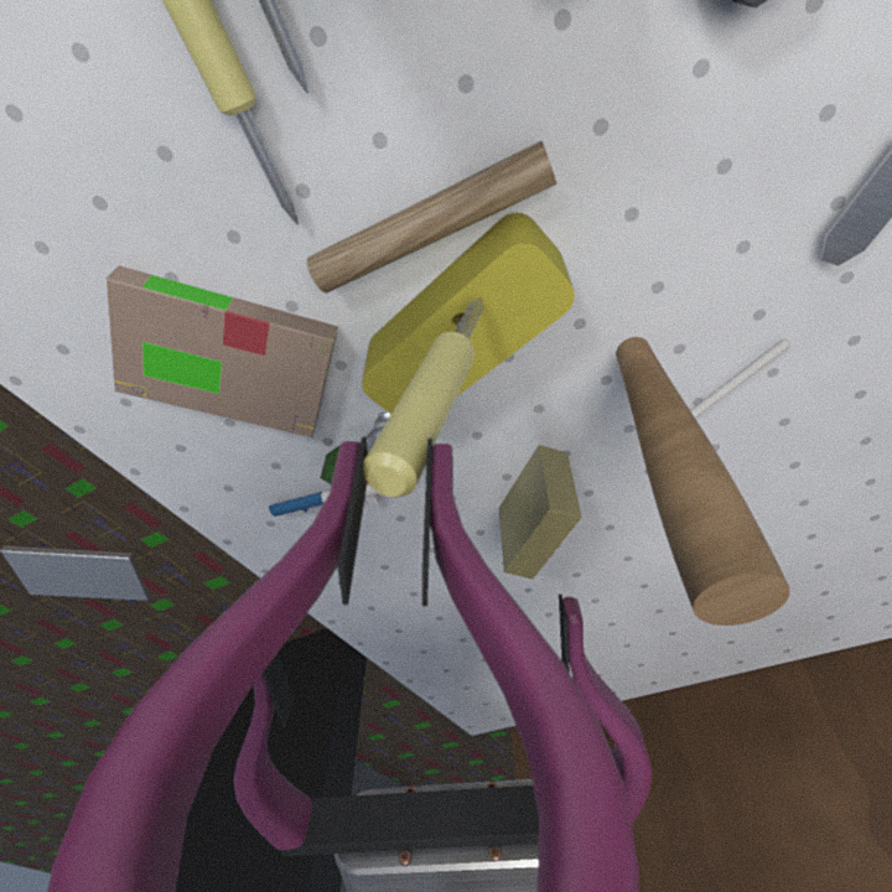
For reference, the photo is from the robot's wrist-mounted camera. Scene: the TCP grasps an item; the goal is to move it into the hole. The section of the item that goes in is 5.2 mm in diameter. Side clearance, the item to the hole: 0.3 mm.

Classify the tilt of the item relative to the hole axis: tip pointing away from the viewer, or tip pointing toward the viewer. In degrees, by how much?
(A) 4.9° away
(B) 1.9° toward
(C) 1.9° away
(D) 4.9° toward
A

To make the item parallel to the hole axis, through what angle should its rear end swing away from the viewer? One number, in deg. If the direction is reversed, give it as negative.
4.9

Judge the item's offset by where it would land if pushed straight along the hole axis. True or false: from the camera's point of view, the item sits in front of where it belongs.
True

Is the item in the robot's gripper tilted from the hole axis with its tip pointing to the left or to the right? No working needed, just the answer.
Right

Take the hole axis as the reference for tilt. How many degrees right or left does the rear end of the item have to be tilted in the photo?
14.2° right.
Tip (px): x=481, y=297
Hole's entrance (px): x=461, y=321
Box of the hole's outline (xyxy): [453, 314, 469, 328]
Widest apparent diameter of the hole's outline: 16 px
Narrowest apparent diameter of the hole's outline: 14 px
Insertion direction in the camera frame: [0.00, -0.67, 0.74]
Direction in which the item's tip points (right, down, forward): [0.25, -0.60, 0.76]
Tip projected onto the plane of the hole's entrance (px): x=481, y=297
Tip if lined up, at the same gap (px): x=461, y=322
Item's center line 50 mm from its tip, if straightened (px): x=488, y=379
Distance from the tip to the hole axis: 0.012 m
